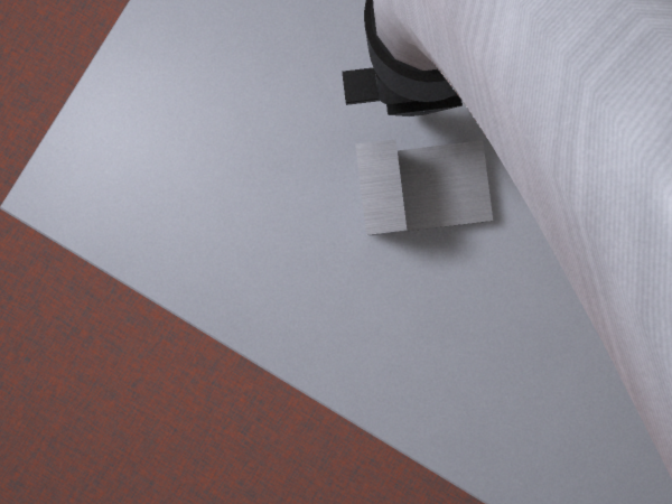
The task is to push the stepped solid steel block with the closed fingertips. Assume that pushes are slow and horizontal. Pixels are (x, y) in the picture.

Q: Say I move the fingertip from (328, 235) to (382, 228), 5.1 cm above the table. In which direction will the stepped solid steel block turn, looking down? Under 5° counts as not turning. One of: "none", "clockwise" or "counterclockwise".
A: counterclockwise
